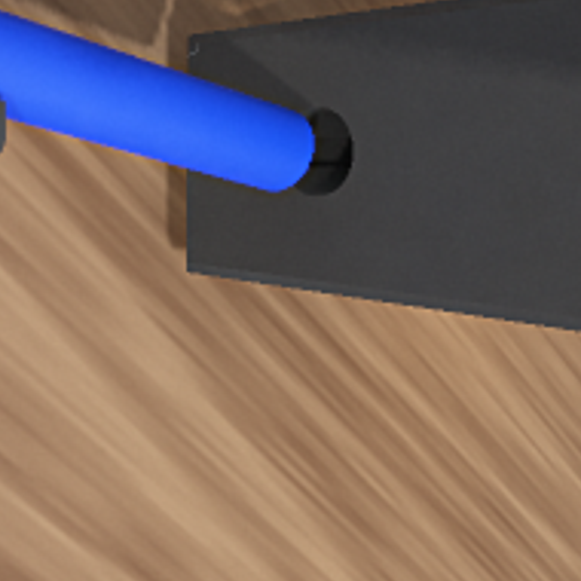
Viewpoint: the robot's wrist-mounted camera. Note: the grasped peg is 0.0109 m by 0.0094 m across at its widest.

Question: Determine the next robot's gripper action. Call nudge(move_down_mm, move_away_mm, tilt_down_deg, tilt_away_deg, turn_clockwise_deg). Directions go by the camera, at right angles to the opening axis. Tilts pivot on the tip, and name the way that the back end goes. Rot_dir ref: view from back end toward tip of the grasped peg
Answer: nudge(0.1, 2.0, 12, 3, 1)
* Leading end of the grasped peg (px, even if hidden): (281, 150)
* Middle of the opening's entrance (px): (315, 151)
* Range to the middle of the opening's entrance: 13.0 cm
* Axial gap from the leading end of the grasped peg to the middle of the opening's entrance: 8 mm
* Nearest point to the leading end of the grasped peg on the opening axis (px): (267, 151)
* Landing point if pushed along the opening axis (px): (329, 151)
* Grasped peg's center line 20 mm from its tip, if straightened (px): (143, 150)
